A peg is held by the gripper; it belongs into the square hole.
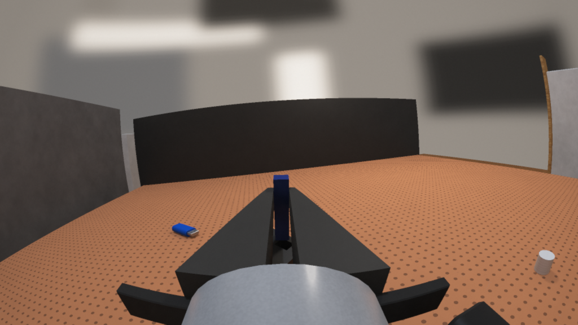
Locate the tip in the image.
(282, 236)
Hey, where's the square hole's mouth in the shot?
(284, 244)
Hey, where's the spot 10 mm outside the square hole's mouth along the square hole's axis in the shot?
(286, 234)
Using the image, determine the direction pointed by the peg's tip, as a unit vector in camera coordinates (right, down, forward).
[0.00, 0.97, 0.25]
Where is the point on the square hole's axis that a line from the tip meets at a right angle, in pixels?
(284, 241)
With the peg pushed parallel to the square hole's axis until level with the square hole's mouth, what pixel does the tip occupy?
(281, 239)
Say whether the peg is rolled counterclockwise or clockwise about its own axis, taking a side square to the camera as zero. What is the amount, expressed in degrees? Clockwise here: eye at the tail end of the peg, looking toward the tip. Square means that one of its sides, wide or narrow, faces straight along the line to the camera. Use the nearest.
Unclear from this view: probably between 19° clockwise and 10° counterclockwise. I'd look again from closer, or from another side.
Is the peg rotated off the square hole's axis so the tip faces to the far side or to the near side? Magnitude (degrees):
0°
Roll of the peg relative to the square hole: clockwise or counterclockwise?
Counterclockwise
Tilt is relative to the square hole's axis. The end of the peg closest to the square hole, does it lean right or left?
It leans right.
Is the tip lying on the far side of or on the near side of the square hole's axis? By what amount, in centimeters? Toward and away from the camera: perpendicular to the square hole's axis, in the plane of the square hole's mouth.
0.7 cm to the far side
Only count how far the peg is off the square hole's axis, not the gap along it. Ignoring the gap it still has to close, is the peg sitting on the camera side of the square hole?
No
